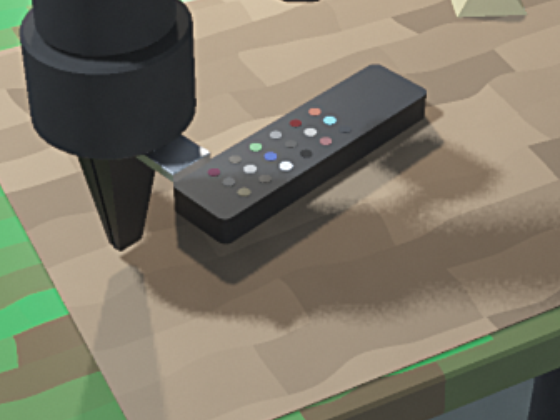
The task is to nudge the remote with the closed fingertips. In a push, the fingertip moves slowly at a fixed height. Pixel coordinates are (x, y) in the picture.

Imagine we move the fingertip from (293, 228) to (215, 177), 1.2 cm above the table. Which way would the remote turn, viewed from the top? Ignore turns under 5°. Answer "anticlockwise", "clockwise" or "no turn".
clockwise

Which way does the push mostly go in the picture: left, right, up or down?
left
